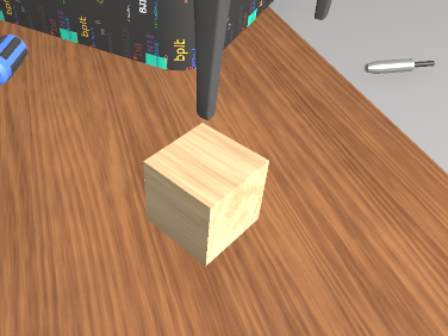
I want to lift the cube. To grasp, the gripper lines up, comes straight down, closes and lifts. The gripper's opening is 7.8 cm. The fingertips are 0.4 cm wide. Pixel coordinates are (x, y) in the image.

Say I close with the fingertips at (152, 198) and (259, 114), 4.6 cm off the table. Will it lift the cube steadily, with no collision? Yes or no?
No
